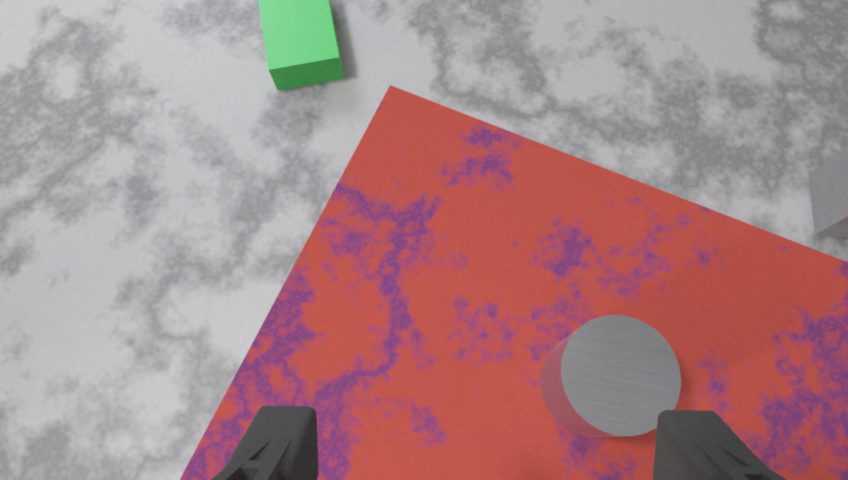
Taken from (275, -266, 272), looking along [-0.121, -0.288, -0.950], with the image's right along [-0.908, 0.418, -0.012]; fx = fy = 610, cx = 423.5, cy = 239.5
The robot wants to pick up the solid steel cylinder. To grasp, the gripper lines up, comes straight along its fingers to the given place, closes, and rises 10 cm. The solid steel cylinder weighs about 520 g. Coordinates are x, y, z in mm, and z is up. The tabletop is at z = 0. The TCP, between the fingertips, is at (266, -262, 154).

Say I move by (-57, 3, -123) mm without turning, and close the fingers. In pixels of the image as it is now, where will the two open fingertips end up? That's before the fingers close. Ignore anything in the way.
(513, 383) and (674, 385)

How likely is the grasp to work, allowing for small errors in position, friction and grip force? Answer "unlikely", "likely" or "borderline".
likely
